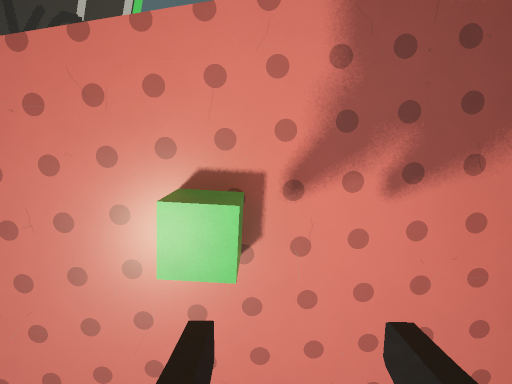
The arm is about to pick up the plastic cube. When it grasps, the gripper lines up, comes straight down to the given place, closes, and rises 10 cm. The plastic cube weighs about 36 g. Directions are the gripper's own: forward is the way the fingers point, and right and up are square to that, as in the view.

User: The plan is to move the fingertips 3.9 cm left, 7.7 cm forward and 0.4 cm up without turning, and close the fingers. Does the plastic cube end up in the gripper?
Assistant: Yes.

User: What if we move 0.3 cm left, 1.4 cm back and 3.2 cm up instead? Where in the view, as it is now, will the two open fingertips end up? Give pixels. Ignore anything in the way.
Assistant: (183, 232) and (411, 233)

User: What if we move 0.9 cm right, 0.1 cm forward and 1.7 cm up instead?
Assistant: (251, 274) and (426, 275)

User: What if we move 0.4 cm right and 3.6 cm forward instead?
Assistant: (239, 276) and (356, 276)

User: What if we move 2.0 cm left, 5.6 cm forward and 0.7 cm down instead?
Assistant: (188, 271) and (286, 272)

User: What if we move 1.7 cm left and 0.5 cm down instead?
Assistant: (149, 356) and (317, 358)
